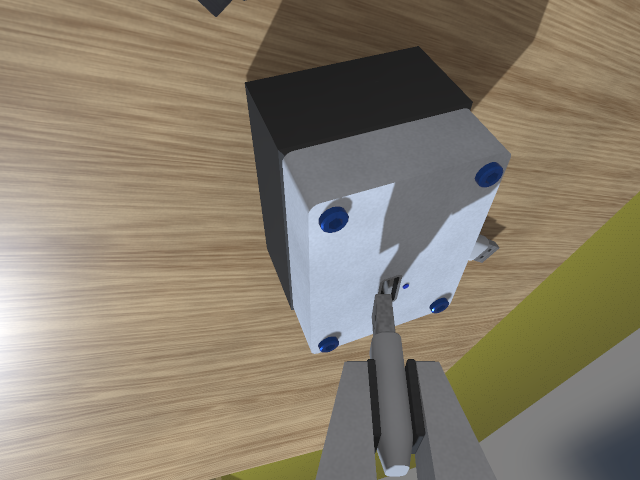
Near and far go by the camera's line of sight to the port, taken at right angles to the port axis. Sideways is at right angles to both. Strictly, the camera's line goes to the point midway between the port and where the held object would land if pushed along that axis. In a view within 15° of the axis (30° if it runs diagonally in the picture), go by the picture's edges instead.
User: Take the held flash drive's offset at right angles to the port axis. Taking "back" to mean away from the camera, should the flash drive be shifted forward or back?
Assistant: back
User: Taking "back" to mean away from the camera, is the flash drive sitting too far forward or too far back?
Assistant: too far forward
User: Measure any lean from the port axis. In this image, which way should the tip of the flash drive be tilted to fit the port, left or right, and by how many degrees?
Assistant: Left, 19.2 degrees
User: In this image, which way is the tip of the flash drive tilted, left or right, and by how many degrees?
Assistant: Right, 19.2 degrees
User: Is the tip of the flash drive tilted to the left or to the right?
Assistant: The tip is tilted to the right.
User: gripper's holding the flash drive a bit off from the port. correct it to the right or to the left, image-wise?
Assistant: to the right
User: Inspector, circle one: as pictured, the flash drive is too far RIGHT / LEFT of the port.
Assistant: Left
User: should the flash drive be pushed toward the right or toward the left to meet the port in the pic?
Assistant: toward the right
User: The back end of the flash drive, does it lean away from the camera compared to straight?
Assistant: No
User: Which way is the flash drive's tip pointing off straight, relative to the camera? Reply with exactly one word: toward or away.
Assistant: away
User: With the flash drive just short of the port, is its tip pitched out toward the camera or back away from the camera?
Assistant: Back away from the camera
